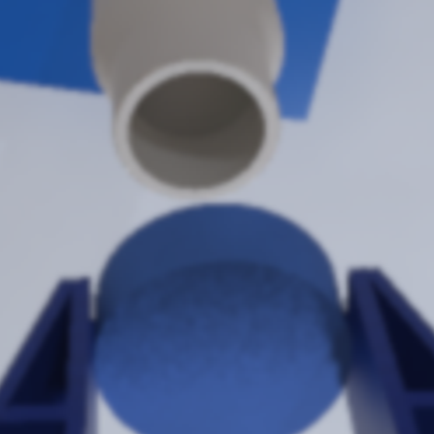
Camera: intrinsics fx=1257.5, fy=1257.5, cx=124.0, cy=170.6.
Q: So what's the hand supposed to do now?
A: It's lined up and straight, so push it straight on.
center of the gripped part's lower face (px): (216,301)
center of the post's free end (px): (196,132)
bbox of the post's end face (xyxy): [115, 60, 277, 199]
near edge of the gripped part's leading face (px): (204,202)
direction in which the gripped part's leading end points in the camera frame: [-0.01, -0.55, 0.84]
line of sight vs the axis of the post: 31°
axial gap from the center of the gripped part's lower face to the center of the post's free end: 41 mm
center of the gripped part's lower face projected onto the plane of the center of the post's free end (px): (197,132)
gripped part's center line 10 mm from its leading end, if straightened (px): (221,353)
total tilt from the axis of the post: 0°
